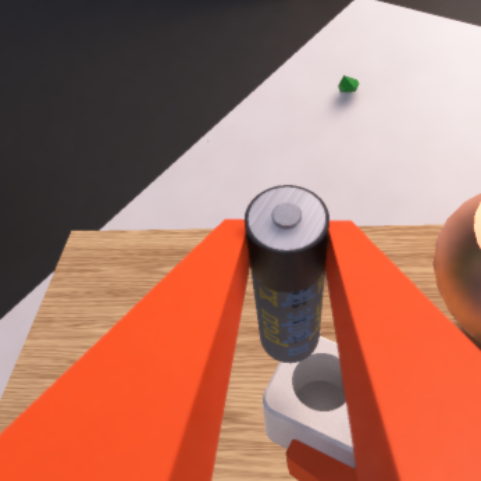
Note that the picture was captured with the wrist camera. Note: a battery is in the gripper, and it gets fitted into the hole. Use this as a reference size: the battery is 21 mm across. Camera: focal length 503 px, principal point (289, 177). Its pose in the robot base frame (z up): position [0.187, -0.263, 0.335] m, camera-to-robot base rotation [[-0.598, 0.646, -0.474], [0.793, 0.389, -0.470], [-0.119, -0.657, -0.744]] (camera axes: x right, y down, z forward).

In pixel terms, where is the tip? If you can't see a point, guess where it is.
(289, 333)
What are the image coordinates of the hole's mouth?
(322, 380)
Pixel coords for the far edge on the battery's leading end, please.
(291, 306)
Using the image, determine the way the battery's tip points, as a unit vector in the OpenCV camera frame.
[0.01, 0.65, 0.76]
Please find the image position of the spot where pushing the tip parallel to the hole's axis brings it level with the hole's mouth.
(289, 363)
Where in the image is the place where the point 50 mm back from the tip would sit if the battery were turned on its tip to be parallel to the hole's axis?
(288, 235)
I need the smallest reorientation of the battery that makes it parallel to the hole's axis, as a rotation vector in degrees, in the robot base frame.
[6, -8, 1]
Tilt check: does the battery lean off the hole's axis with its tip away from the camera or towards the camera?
Away
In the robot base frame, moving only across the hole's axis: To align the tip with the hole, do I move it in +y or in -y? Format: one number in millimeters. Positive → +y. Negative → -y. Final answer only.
13.8
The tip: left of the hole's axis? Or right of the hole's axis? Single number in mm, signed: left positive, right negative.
12.3
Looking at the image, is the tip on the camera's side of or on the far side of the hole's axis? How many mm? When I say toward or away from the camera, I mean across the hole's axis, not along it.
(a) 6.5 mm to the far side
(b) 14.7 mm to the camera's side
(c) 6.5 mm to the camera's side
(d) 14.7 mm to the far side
a
